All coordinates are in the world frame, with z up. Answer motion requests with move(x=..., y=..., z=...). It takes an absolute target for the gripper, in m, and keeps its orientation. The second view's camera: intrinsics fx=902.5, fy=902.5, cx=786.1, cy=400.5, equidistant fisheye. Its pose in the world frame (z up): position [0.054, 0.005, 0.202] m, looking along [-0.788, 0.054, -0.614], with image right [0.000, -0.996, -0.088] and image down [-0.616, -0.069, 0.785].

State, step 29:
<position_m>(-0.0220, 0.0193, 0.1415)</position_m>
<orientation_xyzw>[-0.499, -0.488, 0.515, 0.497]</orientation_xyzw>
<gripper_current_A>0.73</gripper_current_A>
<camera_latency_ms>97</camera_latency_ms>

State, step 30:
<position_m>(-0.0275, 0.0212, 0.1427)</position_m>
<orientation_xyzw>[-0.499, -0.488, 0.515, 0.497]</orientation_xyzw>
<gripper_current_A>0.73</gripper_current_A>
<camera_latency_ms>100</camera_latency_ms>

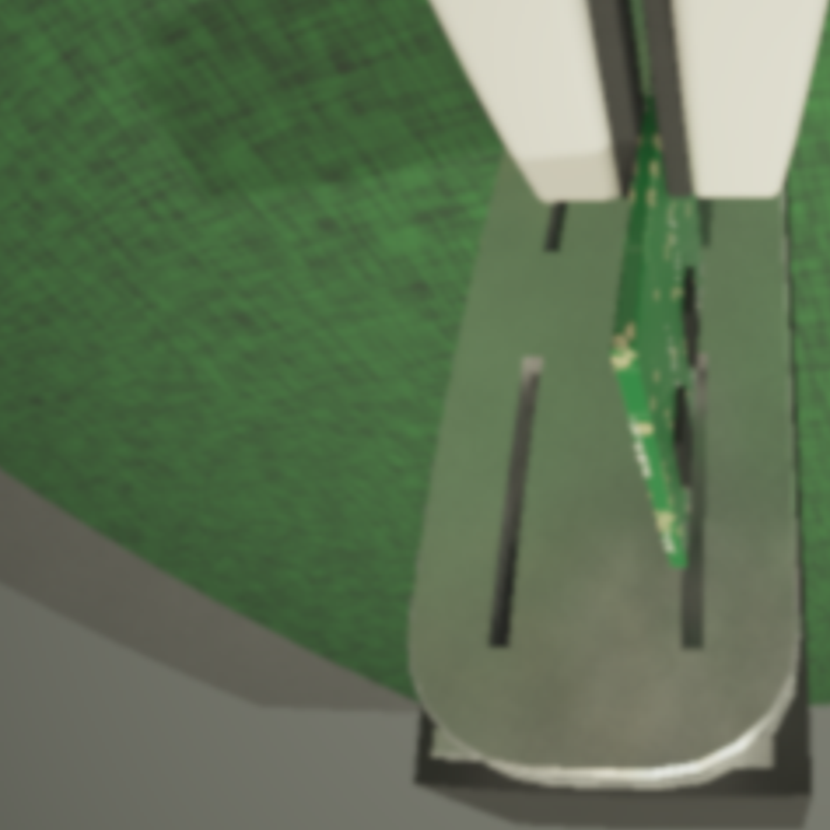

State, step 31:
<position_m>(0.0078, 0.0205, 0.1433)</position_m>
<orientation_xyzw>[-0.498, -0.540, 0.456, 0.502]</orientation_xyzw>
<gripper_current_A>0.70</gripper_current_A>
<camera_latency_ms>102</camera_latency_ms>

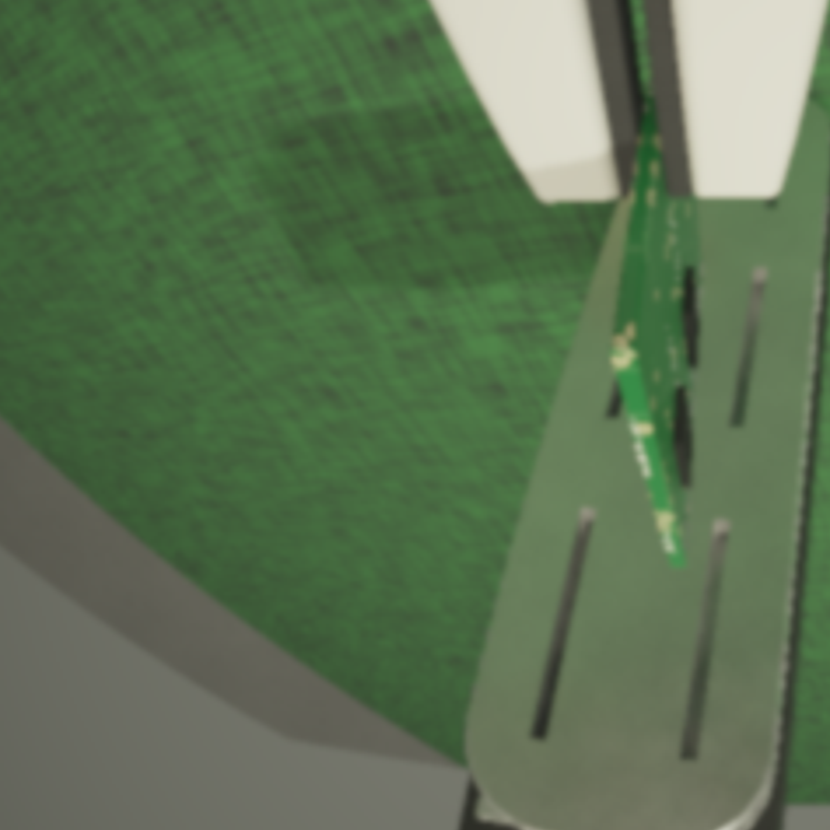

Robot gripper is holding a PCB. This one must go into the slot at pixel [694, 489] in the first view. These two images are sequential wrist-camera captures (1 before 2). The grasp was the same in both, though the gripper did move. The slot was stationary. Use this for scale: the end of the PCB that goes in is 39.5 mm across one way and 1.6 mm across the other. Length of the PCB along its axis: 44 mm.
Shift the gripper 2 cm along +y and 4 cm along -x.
move(x=-0.0322, y=0.0405, z=0.1433)
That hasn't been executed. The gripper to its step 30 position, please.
move(x=-0.0275, y=0.0212, z=0.1427)
